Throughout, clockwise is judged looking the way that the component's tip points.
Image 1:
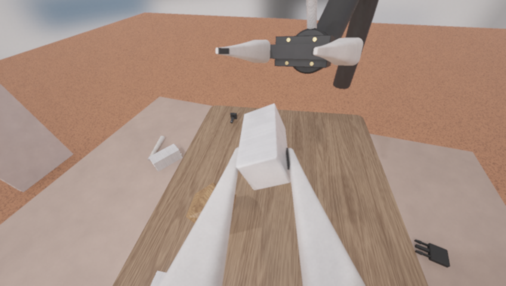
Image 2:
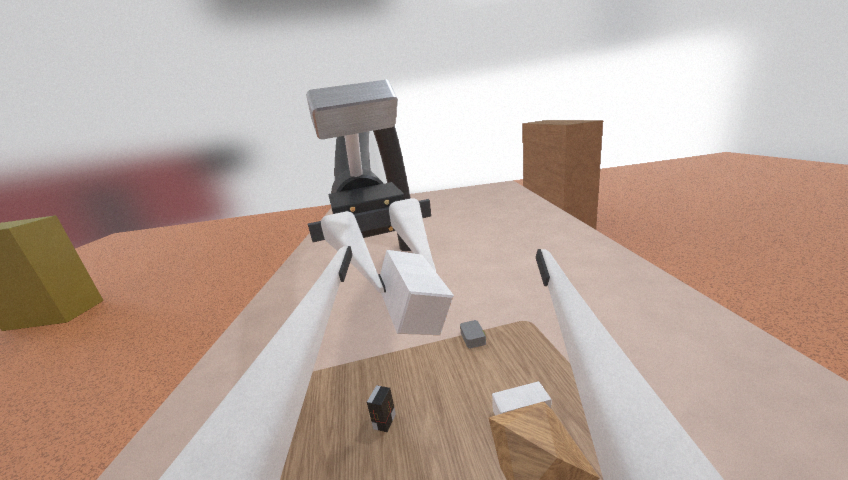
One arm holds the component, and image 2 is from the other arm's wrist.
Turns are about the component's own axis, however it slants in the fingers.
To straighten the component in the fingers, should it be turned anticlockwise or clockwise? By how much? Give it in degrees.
23 deg clockwise

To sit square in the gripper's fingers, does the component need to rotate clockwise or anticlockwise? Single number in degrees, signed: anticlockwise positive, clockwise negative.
-23
